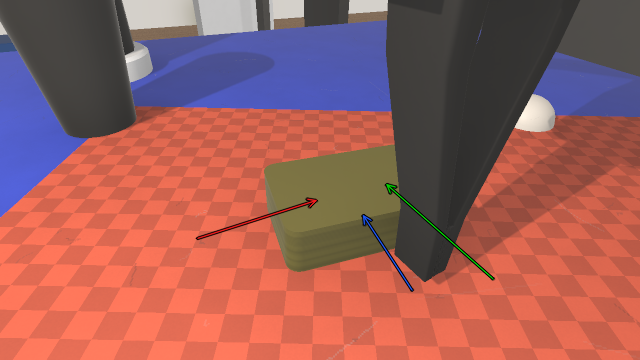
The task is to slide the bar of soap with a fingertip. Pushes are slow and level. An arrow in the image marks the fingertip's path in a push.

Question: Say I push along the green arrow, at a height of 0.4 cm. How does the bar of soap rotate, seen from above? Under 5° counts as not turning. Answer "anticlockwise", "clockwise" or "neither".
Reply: anticlockwise
